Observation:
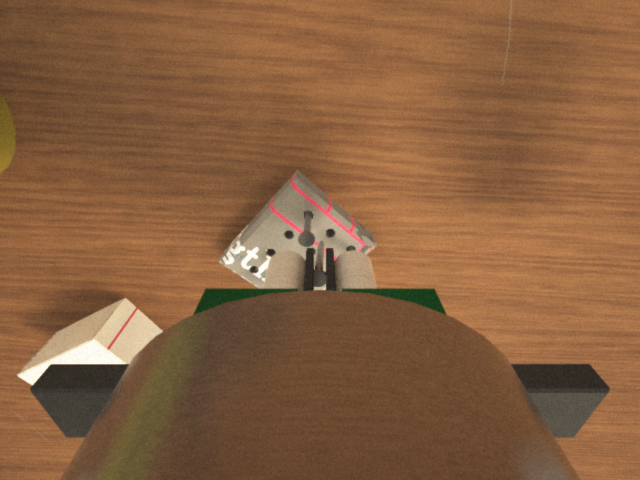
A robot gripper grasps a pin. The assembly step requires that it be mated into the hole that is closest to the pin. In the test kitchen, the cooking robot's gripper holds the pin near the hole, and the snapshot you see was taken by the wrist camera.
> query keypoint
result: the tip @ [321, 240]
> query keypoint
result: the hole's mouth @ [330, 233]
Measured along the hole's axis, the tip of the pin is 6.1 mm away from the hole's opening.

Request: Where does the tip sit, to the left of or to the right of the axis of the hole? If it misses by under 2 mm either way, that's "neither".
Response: left
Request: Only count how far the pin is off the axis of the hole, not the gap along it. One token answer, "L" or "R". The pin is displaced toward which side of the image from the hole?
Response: L
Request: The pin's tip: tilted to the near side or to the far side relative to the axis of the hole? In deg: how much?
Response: 6° to the far side
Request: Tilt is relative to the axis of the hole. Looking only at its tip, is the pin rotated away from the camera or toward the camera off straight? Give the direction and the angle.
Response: Away from the camera, 6°
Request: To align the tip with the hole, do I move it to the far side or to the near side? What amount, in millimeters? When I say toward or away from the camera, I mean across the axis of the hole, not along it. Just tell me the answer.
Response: 0 mm
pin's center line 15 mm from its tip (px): [319, 259]
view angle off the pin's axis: 25°
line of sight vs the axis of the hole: 30°
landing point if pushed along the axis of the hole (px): [321, 232]
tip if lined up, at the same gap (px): [330, 241]
